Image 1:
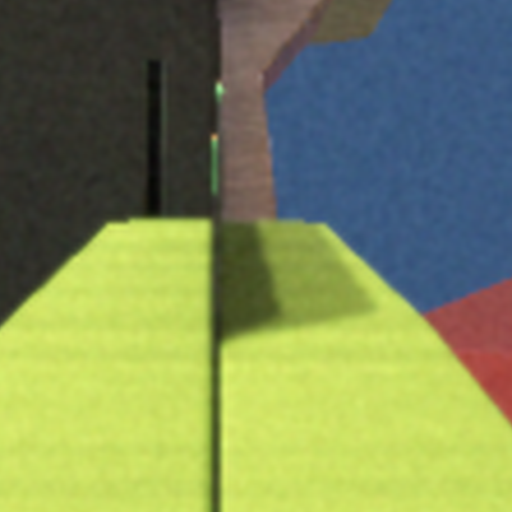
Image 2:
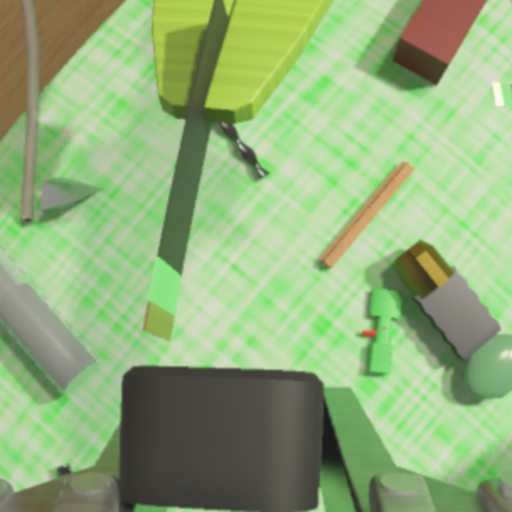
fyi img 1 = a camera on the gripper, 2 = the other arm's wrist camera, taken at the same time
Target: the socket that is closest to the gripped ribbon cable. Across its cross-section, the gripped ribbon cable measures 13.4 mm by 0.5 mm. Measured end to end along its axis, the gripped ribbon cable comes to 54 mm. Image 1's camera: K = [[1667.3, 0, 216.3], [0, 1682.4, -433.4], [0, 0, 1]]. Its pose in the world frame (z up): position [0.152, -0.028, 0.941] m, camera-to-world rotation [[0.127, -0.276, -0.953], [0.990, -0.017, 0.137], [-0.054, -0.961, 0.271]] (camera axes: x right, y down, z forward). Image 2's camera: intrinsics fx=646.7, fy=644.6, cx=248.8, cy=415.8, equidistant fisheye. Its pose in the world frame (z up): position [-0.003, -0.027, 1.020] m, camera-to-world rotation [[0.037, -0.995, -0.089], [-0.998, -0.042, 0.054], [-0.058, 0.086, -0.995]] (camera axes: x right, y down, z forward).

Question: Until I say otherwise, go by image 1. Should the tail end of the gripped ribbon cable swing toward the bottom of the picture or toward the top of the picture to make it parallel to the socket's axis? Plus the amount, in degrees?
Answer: 0°

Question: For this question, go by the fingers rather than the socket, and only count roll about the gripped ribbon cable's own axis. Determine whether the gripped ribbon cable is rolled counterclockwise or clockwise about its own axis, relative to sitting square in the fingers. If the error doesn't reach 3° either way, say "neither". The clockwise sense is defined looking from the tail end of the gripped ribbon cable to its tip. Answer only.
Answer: neither

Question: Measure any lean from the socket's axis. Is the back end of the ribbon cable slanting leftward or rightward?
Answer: It slants leftward.

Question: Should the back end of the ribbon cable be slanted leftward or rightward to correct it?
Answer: It should be slanted rightward.

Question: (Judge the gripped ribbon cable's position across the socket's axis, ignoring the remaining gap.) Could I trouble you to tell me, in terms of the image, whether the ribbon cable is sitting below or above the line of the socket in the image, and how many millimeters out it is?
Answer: Below, 1.0 mm

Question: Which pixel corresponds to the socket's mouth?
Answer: (154, 143)

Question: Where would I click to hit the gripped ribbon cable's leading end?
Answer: (217, 161)

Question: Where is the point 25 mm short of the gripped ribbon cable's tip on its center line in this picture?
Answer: (217, 208)

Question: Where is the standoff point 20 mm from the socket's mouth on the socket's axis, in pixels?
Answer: (178, 173)

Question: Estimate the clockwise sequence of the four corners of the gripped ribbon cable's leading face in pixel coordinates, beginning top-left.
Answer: (216, 82), (222, 82), (218, 242), (213, 242)

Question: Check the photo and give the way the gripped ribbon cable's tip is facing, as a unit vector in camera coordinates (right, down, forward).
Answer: [0.00, 0.21, 0.98]

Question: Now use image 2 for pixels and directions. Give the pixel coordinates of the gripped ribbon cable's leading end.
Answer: (157, 336)

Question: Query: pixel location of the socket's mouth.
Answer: (189, 371)

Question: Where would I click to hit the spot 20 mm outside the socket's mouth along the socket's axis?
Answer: (196, 230)

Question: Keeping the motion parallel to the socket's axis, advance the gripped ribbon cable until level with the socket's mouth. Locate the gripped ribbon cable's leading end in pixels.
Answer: (155, 371)

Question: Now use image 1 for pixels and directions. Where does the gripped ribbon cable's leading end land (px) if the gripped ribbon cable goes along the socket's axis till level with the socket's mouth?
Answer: (210, 154)
